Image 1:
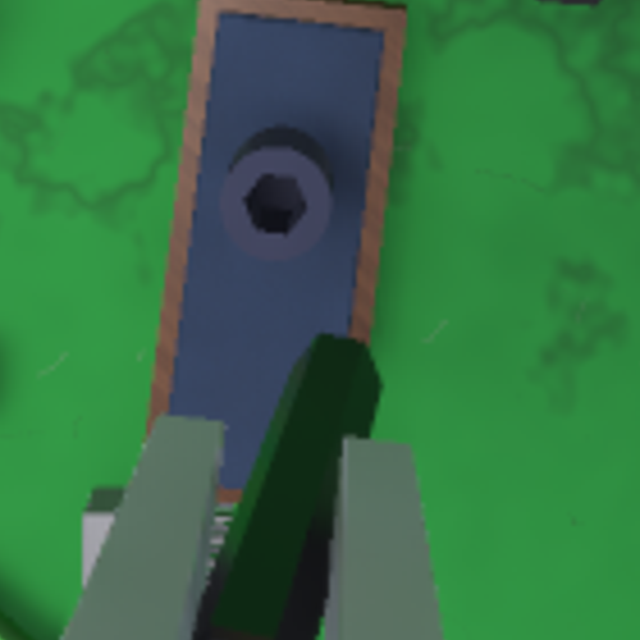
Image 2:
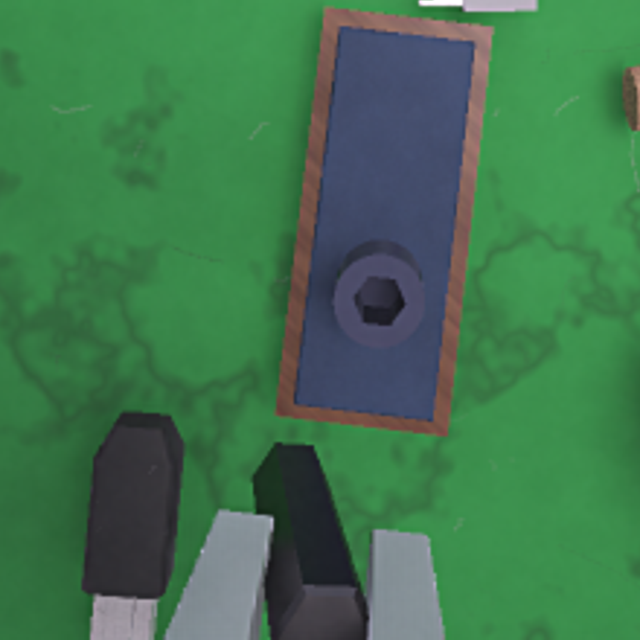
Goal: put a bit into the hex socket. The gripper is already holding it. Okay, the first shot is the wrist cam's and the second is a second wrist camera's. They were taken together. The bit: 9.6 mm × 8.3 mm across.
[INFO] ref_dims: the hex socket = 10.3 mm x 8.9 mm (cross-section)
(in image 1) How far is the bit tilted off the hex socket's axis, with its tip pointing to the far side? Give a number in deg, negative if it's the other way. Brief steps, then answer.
If it were straight, the bit would be seen about 24° from end-on
It's seen about 32° from end-on
Its rear end leans 32 - 24 = 8° to the far side, so its tip points to the near side
Final answer: -8

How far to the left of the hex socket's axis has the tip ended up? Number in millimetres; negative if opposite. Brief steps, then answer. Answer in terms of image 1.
Tip at [338, 372], hex socket at [275, 204]
Gap along the axis ≈ 64.3 mm
Pushed straight in, it lands at [345, 181]
Its miss has a component of 66.8 px right
Scale that way ≈ 6.38 px/mm
Offset = 66.8 / 6.38 = 10.5 mm
Final answer: -10.5

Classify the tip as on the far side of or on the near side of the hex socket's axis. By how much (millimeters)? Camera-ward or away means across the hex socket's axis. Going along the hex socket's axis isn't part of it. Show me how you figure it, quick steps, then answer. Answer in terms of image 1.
Image 1: tip at [338, 372], hex socket at [275, 204]
Image 2: tip at [289, 477], hex socket at [379, 301]
Let g be the gap along the axis, d the offset away from image 1's camera, and s the offset to the right in image 1
s ≈ 10.5 mm
In image 1 it looks 14.6 mm out along the axis: 0.31 g + 0.95 d - 0.08 s = 14.6
In image 2 it looks 21.1 mm out along the axis: 0.27 g - 0.96 d - 0.1 s = 21.1
Solving: g = 64.7 mm, d = -4.9 mm
Final answer: Near side, 4.9 mm

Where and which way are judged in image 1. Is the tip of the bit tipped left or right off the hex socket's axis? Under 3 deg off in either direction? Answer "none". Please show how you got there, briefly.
Tip at [338, 372]
30 mm back along its center line: [269, 583]
If it were straight, that would be at [332, 547]
The difference has a component of 57.5 px left
At about 12.53 px/mm, that's 57.5 / 12.53 = 4.6 mm
Its rear end leans asin(4.6 / 30) = 9° that way, so its tip points right
Final answer: Right
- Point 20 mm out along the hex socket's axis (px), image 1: [265, 250]
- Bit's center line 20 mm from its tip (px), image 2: [303, 543]
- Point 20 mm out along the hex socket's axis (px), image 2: [378, 335]
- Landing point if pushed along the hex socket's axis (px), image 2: [321, 319]

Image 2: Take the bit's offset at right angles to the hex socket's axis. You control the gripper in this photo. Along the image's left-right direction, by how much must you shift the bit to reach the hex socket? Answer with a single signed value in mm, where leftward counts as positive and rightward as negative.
-10.5 mm

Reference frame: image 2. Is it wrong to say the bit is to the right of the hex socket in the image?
Yes
